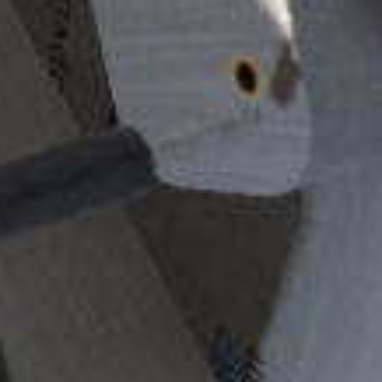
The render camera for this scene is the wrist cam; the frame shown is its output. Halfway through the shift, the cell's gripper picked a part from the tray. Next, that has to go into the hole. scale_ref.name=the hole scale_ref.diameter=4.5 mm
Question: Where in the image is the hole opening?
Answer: (246, 77)
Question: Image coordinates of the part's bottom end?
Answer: (250, 120)
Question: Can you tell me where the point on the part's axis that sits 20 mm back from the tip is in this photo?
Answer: (120, 163)
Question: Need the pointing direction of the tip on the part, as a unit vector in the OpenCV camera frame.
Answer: [0.88, -0.22, 0.43]
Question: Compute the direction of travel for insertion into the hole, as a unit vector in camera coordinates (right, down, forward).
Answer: [0.88, -0.22, 0.43]
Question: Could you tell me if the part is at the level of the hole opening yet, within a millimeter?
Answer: no
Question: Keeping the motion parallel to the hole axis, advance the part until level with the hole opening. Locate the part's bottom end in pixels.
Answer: (274, 112)
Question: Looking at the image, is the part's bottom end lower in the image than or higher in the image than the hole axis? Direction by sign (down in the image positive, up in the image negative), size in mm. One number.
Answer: +5.3
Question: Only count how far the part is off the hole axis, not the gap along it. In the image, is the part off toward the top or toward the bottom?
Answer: Bottom
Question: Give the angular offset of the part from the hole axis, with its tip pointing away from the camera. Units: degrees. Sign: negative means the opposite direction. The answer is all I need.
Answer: 0
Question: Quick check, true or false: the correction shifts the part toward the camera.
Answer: False
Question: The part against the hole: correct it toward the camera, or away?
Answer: away
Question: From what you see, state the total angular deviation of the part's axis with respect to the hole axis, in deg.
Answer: 0
